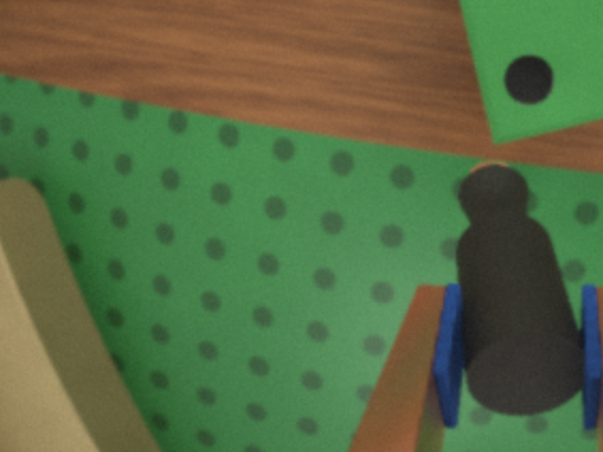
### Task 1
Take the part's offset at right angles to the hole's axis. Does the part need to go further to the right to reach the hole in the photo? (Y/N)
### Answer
Y

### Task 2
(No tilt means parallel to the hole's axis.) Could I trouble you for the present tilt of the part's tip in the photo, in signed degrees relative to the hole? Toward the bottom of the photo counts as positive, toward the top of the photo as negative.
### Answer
-18°

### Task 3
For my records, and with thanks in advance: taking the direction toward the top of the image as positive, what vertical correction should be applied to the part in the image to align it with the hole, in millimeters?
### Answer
+19 mm

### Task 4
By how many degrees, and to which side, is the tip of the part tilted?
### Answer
5° to the left
